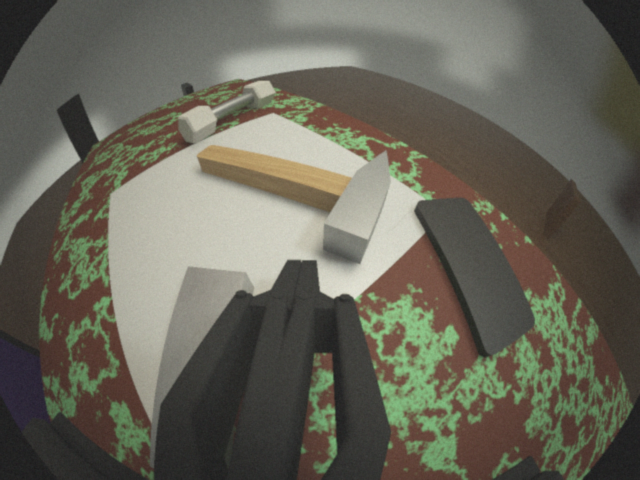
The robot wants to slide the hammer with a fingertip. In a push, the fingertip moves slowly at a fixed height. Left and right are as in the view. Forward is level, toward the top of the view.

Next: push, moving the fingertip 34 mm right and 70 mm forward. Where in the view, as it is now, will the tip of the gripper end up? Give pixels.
(348, 199)

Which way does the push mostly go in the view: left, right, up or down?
up

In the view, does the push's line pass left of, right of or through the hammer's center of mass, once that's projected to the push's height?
Through it

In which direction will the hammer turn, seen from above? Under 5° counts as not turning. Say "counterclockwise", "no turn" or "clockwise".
no turn

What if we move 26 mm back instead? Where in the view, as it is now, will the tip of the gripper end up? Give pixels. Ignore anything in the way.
(300, 319)
